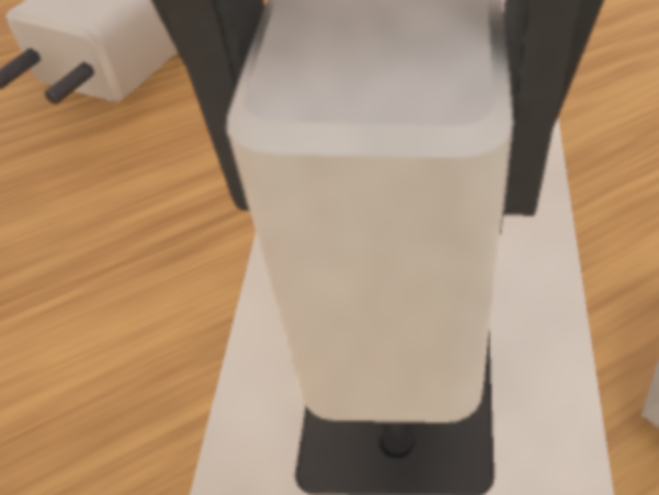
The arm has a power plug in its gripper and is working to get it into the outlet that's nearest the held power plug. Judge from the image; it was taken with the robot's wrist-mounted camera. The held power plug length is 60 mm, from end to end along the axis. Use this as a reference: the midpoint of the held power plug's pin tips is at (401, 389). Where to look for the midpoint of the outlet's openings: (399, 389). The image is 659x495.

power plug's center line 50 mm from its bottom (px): (384, 120)

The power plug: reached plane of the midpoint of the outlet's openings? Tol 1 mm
yes
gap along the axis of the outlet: 0 mm
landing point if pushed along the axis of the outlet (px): (401, 389)
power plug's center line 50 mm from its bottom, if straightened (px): (384, 120)

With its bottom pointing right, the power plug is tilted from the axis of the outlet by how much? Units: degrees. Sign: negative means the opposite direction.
0

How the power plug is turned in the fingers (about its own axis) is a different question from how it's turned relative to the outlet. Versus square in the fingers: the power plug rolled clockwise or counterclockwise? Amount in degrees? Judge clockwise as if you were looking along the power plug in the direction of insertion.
0 deg

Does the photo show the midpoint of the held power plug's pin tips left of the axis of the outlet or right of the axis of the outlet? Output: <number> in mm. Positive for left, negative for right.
0
